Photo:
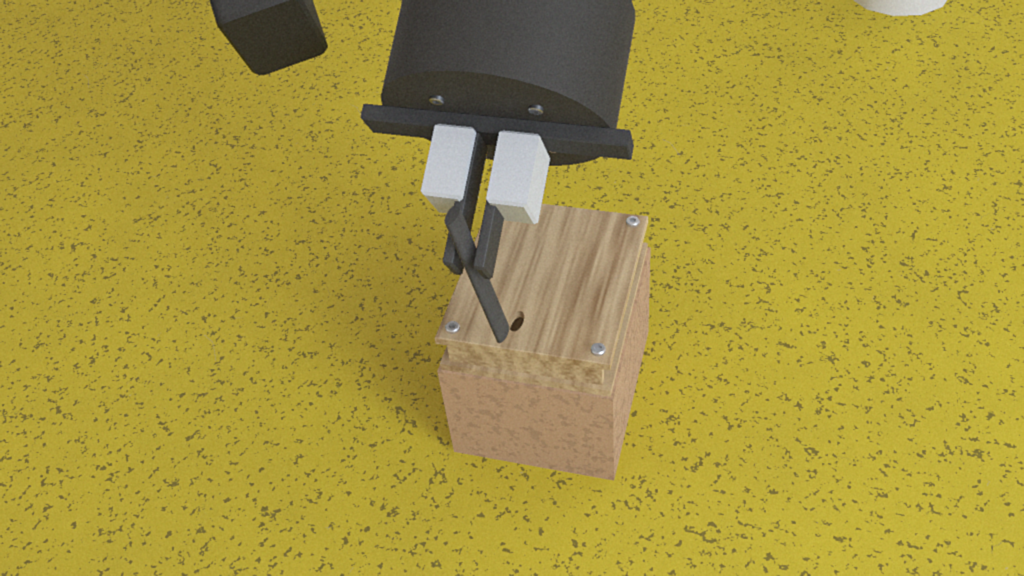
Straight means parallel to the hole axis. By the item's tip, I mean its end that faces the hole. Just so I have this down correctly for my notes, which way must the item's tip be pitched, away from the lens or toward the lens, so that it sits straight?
Away
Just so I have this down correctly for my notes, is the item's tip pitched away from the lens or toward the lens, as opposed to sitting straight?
Toward
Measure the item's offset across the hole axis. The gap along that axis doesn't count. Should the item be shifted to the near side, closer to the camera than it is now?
No
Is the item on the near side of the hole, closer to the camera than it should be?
Yes
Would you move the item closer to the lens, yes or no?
No
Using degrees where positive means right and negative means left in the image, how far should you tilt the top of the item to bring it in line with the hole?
11°
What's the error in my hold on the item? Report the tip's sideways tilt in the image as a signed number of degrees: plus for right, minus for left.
11°
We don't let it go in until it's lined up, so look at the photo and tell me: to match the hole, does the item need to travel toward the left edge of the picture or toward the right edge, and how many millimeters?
Toward the right edge, 5.6 mm
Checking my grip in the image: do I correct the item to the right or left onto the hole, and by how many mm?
Right, 5.6 mm
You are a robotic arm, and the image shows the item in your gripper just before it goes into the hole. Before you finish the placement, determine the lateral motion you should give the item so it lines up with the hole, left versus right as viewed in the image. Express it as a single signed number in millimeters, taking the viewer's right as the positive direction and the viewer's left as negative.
+5.6 mm
